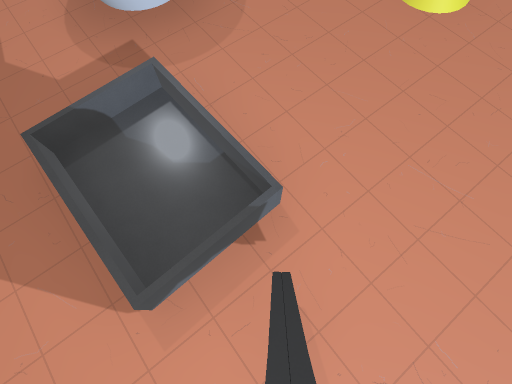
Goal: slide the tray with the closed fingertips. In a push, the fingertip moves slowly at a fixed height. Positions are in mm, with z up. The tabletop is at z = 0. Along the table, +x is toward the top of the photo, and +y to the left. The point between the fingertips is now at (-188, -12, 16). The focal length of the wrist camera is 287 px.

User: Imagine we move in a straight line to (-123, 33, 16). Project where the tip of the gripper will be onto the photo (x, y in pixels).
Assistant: (197, 155)

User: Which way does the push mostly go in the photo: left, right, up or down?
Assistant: up

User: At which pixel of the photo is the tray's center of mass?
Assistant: (155, 172)

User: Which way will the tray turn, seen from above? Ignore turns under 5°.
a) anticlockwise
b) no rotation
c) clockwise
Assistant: a

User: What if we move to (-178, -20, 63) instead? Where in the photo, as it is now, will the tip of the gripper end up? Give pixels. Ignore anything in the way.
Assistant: (316, 228)
